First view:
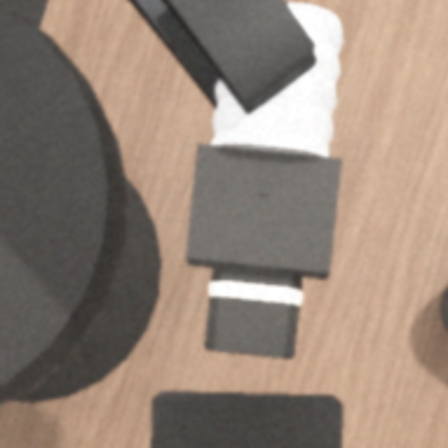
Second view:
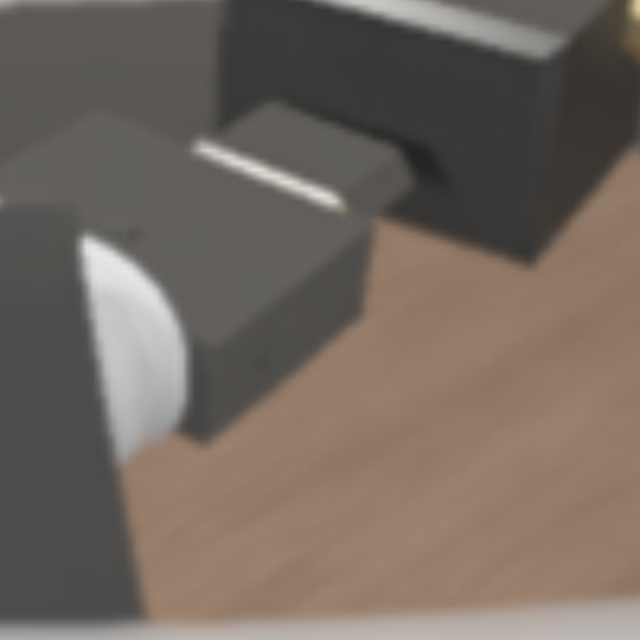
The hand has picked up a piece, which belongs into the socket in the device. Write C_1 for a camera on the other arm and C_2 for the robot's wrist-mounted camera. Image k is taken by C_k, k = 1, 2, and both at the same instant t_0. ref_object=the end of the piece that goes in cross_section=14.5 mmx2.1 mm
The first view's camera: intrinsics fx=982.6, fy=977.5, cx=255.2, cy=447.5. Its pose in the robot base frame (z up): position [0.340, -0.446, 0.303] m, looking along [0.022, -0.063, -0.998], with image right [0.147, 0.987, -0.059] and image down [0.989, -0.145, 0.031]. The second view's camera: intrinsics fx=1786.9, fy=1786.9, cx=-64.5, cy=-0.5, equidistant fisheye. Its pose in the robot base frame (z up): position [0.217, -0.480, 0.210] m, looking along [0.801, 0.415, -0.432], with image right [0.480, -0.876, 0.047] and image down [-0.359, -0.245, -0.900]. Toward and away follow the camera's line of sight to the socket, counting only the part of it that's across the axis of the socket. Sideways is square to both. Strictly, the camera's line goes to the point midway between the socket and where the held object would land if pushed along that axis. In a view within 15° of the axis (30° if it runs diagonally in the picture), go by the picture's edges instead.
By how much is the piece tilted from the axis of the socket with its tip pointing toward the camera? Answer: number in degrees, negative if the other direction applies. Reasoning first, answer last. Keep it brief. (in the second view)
If it were straight, the piece would be seen about 35° from end-on
It's seen about 40° from end-on
Its tail end leans 40 - 35 = 5° away from the camera, so its tip points toward the camera
Answer: 5
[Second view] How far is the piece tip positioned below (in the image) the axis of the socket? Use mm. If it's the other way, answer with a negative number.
-1.7
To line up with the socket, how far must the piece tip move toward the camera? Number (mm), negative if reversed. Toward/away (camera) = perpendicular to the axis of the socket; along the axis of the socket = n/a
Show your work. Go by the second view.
The second view: tip at (333, 136), socket at (356, 146)
The first view: tip at (248, 354), socket at (252, 393)
Let g be the gap along the axis, d the offset away from the second view's camera, and s the offset downward in the second view
s ≈ -1.7 mm
In the second view it looks 0.8 mm out along the axis: 0.58 g + 0.82 d + 0.01 s = 0.8
In the first view it looks 6.2 mm out along the axis: 1.0 g - 0.01 d - 0.01 s = 6.2
Solving: g = 6.1 mm, d = -3.4 mm
Answer: -3.4
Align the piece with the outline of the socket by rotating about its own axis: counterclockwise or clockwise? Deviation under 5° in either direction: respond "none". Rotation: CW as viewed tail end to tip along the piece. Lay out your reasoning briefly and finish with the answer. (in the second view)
Across its tip, its midline runs from (258, 108) to (411, 166)
Matched to the socket, that would run from (258, 109) to (411, 165)
So it's rolled about 1° clockwise
Answer: none
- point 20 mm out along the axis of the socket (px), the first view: (255, 270)
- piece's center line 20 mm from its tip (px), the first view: (262, 228)
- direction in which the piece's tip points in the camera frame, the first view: [-0.10, 0.99, 0.01]
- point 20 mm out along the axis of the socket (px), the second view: (226, 255)
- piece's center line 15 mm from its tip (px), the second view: (215, 218)
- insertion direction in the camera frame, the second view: [0.62, -0.30, 0.72]
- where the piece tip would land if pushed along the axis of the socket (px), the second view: (370, 107)
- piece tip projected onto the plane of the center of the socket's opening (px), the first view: (247, 393)
